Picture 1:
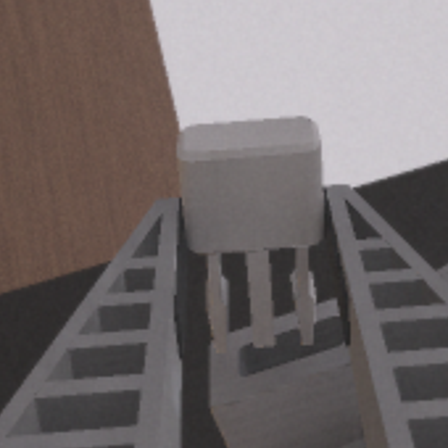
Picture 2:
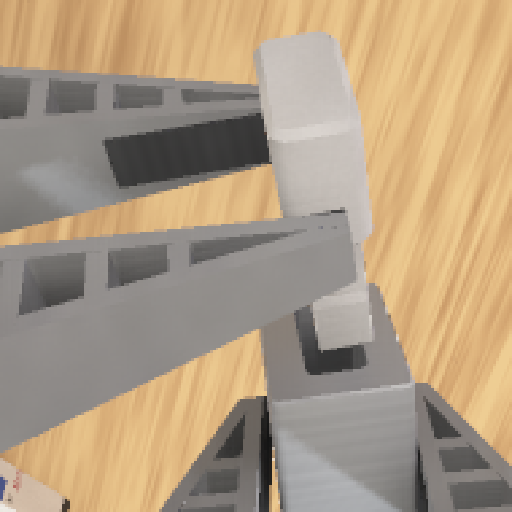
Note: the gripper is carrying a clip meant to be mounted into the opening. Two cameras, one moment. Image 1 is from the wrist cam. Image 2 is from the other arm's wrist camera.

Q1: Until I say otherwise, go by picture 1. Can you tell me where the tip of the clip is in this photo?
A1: (263, 333)
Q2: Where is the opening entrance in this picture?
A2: (290, 345)
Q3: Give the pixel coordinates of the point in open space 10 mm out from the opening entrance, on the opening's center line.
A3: (270, 297)
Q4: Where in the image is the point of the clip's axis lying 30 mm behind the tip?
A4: (251, 180)
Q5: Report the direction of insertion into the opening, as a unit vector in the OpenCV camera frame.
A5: [0.33, 0.89, 0.32]
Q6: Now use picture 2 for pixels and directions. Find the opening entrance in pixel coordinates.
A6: (329, 336)
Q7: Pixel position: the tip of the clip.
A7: (338, 305)
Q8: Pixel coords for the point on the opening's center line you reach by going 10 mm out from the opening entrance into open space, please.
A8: (324, 273)
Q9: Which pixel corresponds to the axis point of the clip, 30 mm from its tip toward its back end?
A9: (312, 135)
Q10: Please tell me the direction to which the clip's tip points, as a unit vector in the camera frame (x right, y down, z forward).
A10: [0.08, 0.73, 0.67]
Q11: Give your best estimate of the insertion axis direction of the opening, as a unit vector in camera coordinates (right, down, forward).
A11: [0.04, 0.90, 0.44]
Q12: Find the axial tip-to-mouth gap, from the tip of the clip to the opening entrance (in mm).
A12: 3 mm
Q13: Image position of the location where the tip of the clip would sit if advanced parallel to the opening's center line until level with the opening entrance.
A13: (339, 321)
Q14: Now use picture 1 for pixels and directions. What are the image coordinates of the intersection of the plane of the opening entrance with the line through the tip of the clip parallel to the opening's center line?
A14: (268, 345)
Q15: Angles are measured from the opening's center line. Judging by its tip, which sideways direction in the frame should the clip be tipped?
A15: Right
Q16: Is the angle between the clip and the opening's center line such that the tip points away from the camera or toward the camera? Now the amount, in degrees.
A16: away, 8°
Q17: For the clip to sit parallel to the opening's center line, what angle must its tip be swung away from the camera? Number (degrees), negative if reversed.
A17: -8
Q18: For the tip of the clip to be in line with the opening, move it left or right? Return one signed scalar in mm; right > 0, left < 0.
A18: 3
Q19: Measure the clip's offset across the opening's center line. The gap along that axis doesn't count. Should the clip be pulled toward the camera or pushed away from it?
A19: pulled
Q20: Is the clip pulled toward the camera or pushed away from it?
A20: pushed
